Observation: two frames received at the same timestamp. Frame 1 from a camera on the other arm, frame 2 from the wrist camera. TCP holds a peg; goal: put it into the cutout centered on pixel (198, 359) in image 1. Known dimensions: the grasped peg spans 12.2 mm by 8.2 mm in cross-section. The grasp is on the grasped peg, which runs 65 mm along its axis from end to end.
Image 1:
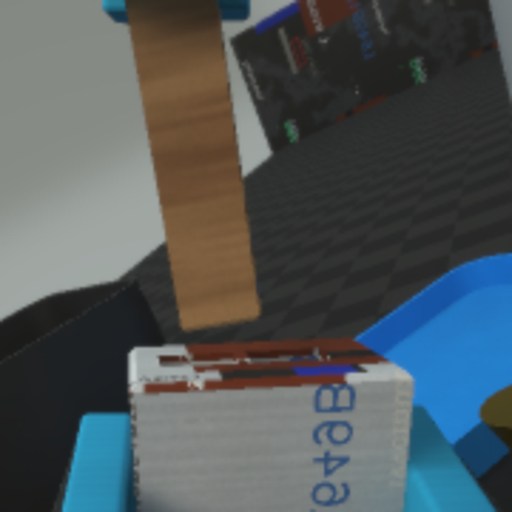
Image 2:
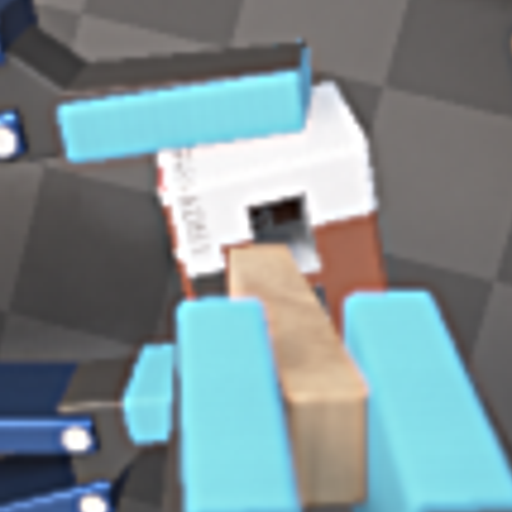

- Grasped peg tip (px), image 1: (222, 322)
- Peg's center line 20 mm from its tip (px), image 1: (202, 190)
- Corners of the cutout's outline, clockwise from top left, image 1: (158, 355), (233, 352), (240, 363), (160, 367)
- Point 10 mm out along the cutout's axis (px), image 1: (196, 299)
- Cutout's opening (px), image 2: (283, 239)
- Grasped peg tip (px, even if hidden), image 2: (257, 286)
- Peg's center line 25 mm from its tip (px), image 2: (278, 335)
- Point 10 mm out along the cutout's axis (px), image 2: (290, 264)
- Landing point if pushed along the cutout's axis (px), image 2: (253, 269)
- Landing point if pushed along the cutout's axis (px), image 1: (223, 365)
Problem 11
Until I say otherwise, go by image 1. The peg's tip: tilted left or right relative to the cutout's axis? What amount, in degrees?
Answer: 8.3° right
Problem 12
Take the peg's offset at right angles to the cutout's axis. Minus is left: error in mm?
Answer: 4.2 mm
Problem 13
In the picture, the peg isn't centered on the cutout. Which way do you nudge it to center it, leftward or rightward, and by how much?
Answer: Leftward, 4.2 mm
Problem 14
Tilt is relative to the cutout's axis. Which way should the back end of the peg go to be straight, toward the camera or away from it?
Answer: Toward the camera, by 2.1°.
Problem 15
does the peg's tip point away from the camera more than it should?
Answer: no
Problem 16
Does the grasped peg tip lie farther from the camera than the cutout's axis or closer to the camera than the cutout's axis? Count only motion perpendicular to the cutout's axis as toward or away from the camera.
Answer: Closer
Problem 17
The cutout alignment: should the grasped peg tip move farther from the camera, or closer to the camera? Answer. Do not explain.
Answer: Farther
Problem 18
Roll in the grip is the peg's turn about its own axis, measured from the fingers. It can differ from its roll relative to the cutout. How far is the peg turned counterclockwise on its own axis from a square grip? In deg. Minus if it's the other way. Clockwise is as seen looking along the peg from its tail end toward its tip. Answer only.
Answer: 0.2
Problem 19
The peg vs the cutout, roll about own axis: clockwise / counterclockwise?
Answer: Clockwise
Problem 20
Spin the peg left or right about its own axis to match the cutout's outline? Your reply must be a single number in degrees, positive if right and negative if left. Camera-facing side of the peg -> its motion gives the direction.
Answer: 11.1
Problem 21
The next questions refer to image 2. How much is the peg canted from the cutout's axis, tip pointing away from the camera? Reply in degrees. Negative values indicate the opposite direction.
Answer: 7.9
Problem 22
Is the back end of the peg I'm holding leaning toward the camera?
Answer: Yes.
